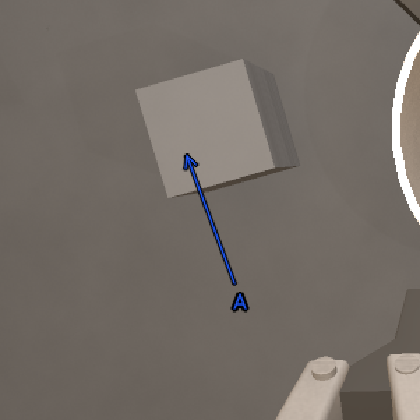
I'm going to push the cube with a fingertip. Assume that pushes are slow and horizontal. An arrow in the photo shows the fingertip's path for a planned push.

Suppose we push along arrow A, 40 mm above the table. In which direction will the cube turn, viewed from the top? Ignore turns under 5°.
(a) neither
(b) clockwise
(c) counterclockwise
b
